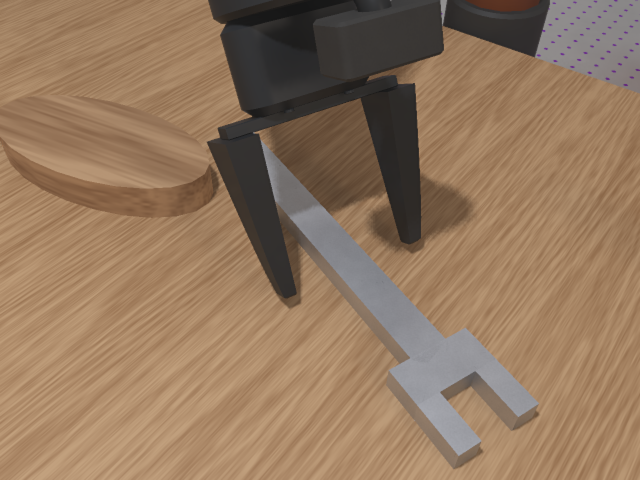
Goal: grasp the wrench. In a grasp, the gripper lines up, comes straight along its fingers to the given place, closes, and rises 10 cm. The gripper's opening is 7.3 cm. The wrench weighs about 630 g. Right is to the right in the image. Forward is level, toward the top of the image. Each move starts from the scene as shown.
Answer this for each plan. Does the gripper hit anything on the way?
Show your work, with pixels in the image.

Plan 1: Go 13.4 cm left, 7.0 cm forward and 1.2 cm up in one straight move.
Path of the gripper's tip: (351, 267) to (128, 165)
Height above the table: 0.8 cm to 2.0 cm
After 5.4 cm, a finger hits the wrench at (323, 207).
Answer: Yes

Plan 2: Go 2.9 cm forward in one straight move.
Path of the gripper's tip: (351, 267) to (350, 229)
Height above the table: 0.8 cm to 0.8 cm
Nothing is in the way.
Answer: No

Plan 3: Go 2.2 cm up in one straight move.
Path of the gripper's tip: (351, 267) to (353, 238)
Height above the table: 0.8 cm to 3.0 cm
Nothing is in the way.
Answer: No

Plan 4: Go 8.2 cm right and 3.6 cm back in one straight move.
Path of the gripper's tip: (351, 267) to (514, 320)
Height above the table: 0.8 cm to 0.8 cm
After 4.5 cm, a finger hits the wrench at (362, 302).
Answer: Yes

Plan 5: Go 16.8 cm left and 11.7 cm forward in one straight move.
Path of the gripper's tip: (351, 267) to (96, 135)
Height above the table: 0.8 cm to 0.8 cm
After 6.9 cm, a finger hits the wrench at (310, 195).
Answer: Yes
